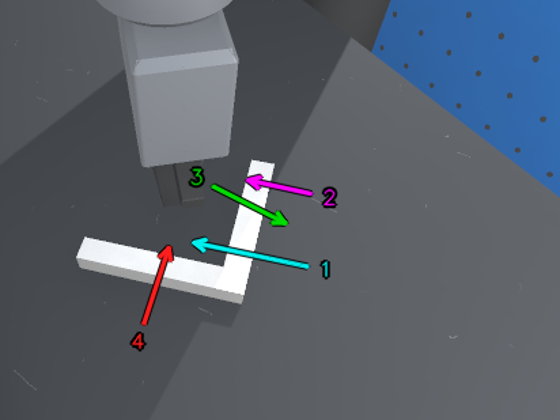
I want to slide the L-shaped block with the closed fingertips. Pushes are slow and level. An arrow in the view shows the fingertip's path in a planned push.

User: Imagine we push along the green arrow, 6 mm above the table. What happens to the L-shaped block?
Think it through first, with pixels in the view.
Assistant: The push goes from (213, 186) to (284, 222).
In the view, it goes mostly right.
The center of mass is at (203, 245).
The push's line passes above the center of mass.
Pushing right, above the center of mass, turns it clockwise.
Answer: It slides, and turns clockwise by about 30° (seen from above).
